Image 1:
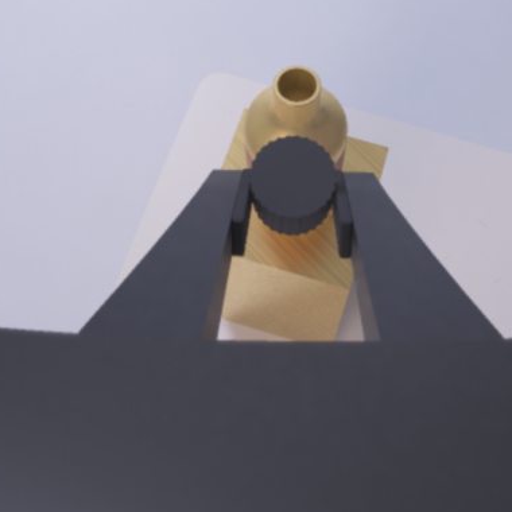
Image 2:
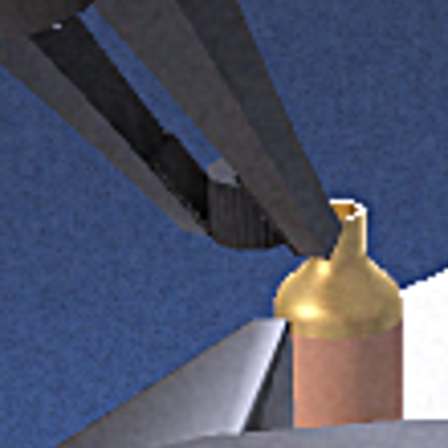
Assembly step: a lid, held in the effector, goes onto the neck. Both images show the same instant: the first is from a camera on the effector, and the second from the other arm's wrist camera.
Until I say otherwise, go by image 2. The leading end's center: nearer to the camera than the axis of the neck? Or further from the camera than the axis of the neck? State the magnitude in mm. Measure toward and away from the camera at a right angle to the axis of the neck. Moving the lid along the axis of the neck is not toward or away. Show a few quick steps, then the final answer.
Image 2: leading end at (255,232), neck at (338,210)
Image 1: leading end at (292,197), neck at (297,84)
Let g be the gap along the axis, d the offset away from image 2's camera, and s the offset to the right in image 2
s ≈ -17.7 mm
In image 2 it looks -4.4 mm out along the axis: 0.94 g + 0.33 d + 0.01 s = -4.4
In image 1 it looks -0.3 mm across the axis (right is positive): -0.54 d + 0.84 s = -0.3
Solving: g = 5.0 mm, d = -27.0 mm
Final answer: nearer, 27.0 mm
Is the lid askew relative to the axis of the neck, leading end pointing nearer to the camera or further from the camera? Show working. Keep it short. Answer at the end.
If it were straight, the lid would be seen about 70° from end-on
It's seen about 66° from end-on
Its rear end leans 70 - 66 = 4° nearer to the camera, so its leading end points further from the camera
Final answer: further
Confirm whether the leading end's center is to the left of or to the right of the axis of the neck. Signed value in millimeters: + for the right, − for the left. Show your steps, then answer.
Leading end at (255,232), neck at (338,210)
Gap along the axis ≈ 4.8 mm
Pushed straight on, it lands at (255,254)
Its miss has a component of 83.2 px to the left
Scale that way ≈ 4.71 px/mm
Offset = 83.2 / 4.71 = 17.7 mm
Final answer: -17.7
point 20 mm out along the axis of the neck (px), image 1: (298,37)
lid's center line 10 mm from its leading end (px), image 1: (292,182)
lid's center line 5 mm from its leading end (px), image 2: (253,210)
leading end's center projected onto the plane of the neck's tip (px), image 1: (292,205)
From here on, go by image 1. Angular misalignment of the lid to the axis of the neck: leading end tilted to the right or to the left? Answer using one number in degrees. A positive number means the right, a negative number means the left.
0
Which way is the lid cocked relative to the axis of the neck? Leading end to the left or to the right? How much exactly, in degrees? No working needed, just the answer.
0 degrees
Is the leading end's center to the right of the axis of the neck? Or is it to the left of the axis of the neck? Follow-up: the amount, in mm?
left, 0.4 mm
